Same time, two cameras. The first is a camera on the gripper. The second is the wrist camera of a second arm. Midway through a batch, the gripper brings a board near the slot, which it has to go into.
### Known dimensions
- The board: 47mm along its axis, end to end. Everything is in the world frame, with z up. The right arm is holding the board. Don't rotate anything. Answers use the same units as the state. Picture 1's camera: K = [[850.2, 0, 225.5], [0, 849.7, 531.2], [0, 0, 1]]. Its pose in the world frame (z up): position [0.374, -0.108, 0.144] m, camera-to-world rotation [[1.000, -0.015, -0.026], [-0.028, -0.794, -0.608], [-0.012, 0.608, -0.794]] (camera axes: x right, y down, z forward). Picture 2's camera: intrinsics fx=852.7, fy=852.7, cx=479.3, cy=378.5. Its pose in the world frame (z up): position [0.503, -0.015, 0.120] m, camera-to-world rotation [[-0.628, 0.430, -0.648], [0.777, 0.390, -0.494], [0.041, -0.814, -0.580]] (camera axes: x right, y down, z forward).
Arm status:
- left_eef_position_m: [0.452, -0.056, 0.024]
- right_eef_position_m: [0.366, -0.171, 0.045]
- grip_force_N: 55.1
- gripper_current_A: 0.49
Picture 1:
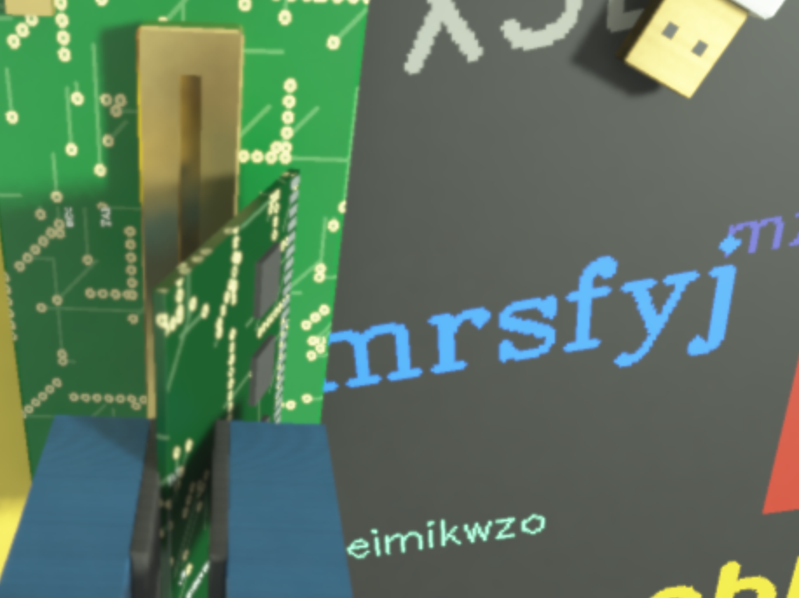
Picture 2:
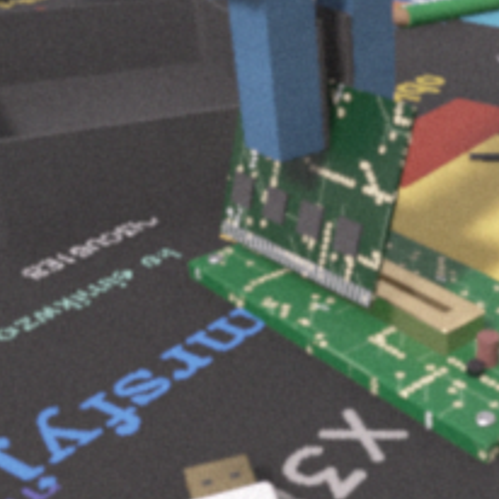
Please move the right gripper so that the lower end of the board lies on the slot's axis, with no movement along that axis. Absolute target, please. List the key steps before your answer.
Now at [0.366, -0.171, 0.045]
Move by [-0.015, 0.011, 0.000]
x: 0.366 - 0.015 = 0.351
y: -0.171 + 0.011 = -0.160
z: 0.045 + 0.000 = 0.045
=> [0.351, -0.160, 0.045]

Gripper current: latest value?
0.49 A
